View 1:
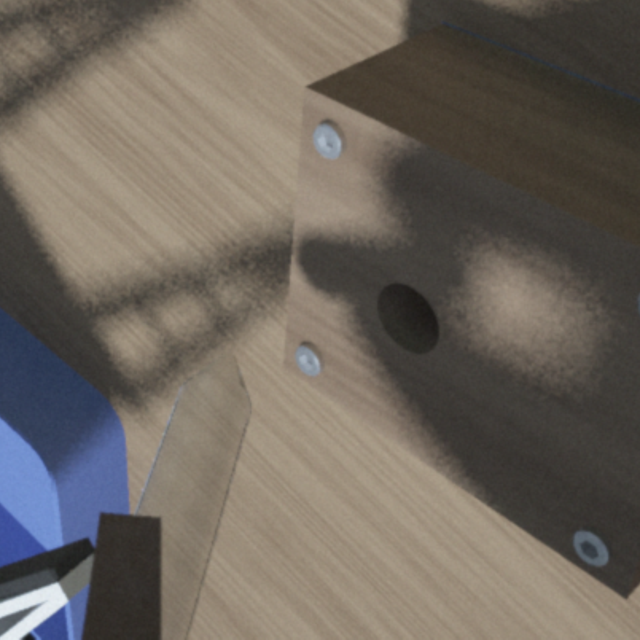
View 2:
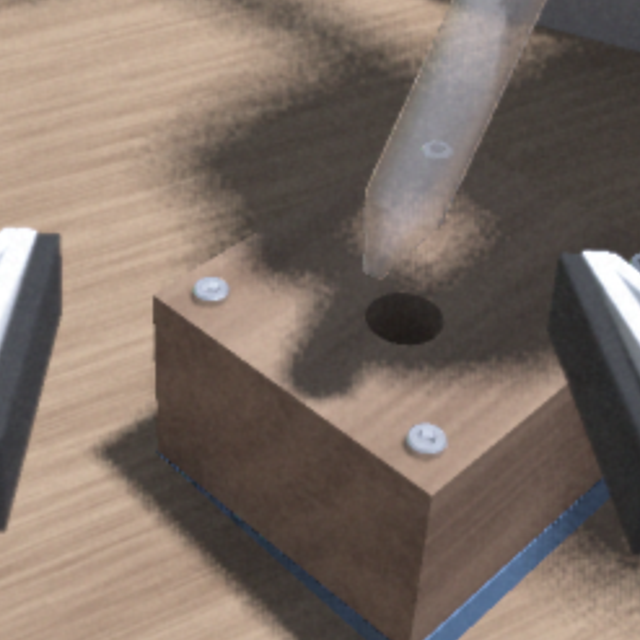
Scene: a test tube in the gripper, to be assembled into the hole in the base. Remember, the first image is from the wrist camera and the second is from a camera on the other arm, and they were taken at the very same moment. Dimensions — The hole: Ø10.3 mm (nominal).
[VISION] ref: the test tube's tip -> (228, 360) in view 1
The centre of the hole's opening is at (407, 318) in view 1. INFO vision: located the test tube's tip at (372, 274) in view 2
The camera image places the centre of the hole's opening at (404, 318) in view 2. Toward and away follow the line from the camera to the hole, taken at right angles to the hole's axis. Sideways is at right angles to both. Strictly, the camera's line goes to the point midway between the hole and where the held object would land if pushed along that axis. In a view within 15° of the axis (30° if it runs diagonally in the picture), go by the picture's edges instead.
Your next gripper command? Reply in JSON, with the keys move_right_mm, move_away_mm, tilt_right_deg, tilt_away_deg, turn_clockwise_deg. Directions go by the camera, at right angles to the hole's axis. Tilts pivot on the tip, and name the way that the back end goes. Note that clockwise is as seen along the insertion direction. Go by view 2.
{"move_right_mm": 4.5, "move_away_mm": 14.5, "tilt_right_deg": -19, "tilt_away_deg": -29, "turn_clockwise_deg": 0}
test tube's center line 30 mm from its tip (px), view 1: (173, 532)
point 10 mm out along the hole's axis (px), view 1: (358, 352)
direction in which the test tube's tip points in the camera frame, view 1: [0.19, -0.48, 0.85]
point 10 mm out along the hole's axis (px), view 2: (411, 259)
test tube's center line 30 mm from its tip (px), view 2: (483, 33)
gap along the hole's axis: 18.9 mm
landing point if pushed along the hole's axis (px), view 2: (361, 392)
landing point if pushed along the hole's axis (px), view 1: (323, 300)

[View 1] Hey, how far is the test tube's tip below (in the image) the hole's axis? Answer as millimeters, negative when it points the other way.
-8.3

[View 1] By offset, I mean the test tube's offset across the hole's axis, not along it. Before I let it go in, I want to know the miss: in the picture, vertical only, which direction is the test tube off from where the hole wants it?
Up
